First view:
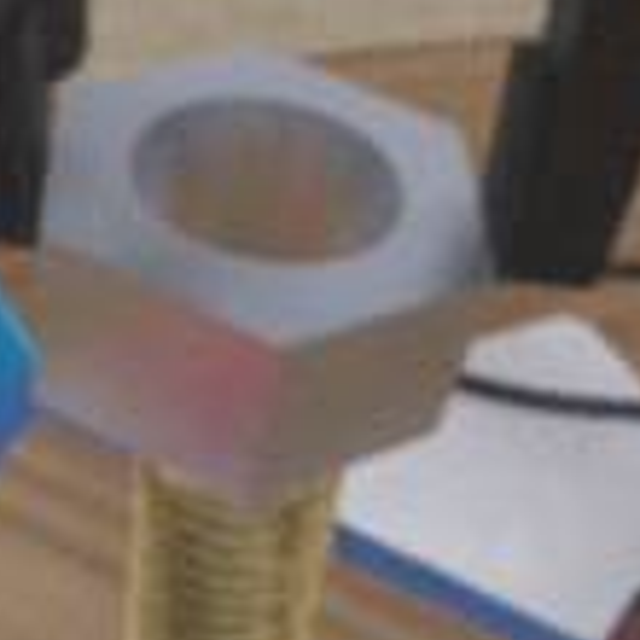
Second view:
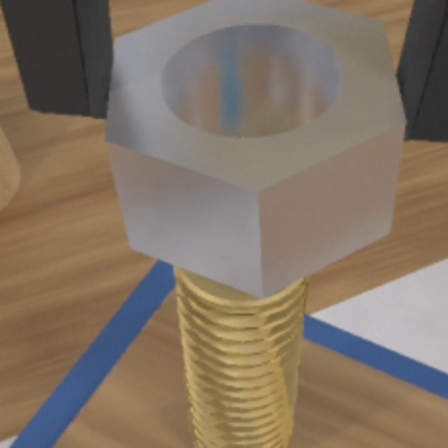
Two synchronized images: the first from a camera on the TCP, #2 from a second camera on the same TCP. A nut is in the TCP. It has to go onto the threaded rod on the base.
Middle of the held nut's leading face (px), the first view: (235,336)
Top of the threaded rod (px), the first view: (245,418)
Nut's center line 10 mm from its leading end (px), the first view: (254,244)
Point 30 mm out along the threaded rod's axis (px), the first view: (283,143)
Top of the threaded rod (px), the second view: (242,251)
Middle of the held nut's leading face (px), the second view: (256,190)
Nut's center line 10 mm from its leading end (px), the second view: (253,127)
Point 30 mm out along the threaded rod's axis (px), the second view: (243,64)
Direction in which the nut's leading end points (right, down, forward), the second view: [0.06, 0.56, 0.82]
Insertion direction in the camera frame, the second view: [0.00, 0.56, 0.83]
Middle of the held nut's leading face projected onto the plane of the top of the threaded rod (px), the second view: (254,247)
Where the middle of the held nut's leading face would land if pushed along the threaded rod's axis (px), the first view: (225,423)
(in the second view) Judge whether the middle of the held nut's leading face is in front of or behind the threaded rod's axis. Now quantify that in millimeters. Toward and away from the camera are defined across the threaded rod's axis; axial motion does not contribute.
1 mm behind
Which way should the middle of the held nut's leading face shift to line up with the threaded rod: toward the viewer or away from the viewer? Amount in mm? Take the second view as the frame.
1 mm toward
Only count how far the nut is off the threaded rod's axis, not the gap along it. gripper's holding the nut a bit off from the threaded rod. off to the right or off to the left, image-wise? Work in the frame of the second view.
to the right
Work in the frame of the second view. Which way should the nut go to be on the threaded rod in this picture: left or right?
left
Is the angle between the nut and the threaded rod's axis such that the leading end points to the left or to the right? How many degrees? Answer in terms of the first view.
3 deg left
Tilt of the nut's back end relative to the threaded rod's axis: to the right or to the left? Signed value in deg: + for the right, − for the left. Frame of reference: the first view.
+3
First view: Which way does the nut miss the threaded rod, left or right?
left
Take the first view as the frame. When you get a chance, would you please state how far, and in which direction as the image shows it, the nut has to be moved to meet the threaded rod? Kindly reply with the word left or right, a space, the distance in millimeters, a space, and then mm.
right 2 mm
